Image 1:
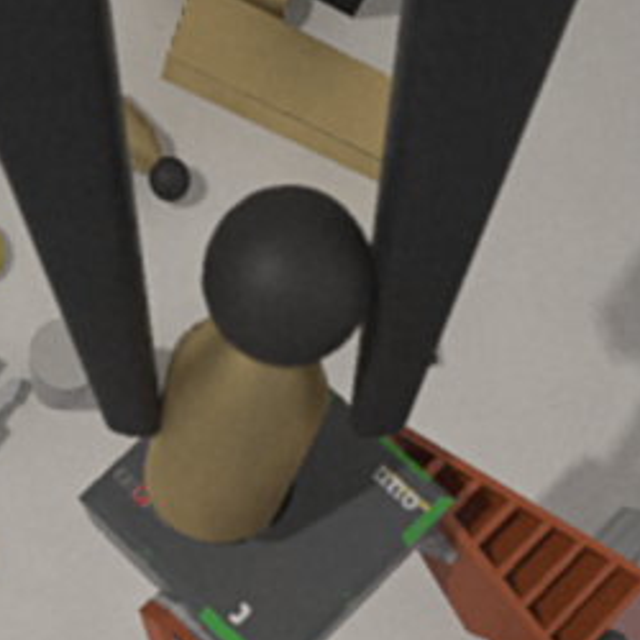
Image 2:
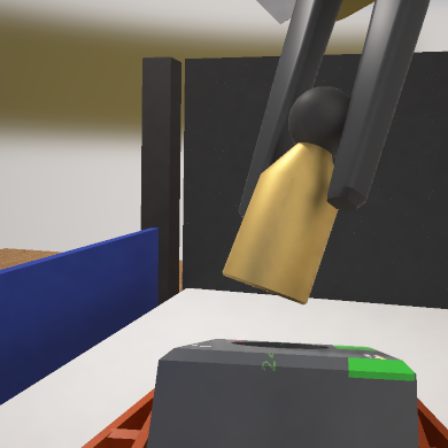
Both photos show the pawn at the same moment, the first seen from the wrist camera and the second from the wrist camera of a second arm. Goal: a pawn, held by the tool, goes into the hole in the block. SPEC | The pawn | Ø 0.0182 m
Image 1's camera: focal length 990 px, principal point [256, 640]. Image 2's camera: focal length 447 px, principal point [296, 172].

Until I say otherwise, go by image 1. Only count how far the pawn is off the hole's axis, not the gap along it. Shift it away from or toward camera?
Away
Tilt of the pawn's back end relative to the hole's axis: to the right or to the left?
right
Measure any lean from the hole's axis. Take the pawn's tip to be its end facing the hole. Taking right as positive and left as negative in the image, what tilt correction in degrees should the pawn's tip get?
14°
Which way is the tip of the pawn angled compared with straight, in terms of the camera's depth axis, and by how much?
Toward the camera, 9°
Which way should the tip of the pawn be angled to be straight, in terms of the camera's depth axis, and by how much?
Away from the camera, 9°
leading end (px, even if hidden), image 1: [213, 481]
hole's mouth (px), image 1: [226, 477]
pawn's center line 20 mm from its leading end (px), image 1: [245, 392]
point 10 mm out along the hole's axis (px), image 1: [223, 452]
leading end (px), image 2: [263, 290]
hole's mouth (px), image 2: [280, 345]
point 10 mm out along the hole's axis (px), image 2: [283, 293]
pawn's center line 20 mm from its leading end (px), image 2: [296, 199]
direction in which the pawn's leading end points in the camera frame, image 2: [-0.33, 0.90, -0.27]
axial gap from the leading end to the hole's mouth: 10 mm
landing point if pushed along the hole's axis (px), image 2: [259, 344]
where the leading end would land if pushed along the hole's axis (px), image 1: [216, 505]
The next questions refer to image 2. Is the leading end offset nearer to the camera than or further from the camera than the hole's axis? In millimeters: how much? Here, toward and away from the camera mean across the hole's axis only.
2 mm nearer
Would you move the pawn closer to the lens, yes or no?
No
